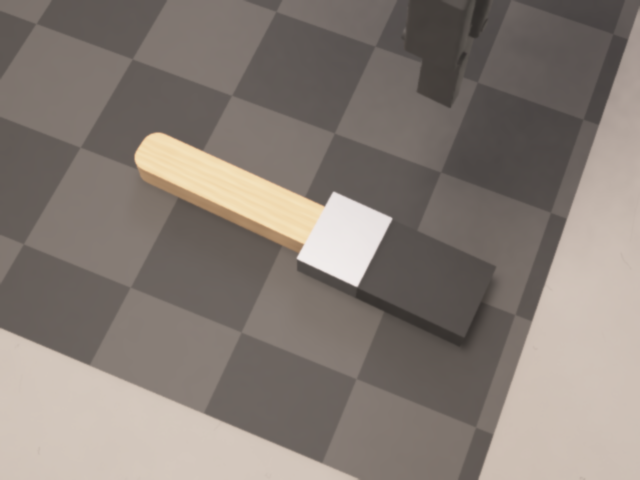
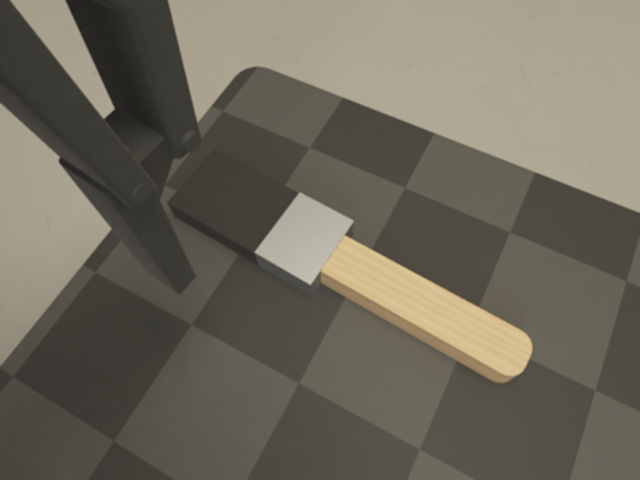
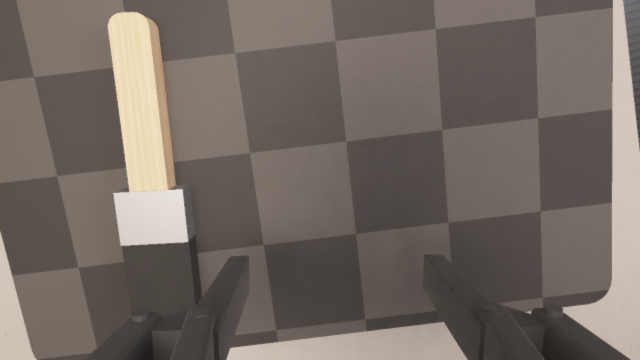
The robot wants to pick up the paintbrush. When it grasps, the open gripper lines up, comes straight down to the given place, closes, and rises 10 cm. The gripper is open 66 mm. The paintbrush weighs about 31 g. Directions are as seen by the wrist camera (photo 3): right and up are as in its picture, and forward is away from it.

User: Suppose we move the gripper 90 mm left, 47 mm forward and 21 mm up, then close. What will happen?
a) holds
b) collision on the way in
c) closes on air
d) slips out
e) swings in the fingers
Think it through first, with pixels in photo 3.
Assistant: Open fingertips: [82, 208] and [218, 207]
Their height above the table: 6 mm
Way in: clear.
The fingers overlap it by 7 mm from their tips.
Width at the pads: 32 mm
Once gripped, the pads press on it head-on.
Weight: about 31 g
Center of mass: [154, 195], 6 mm horizontally from the middle of where it's gripped
The pads can hold that.
Answer: a
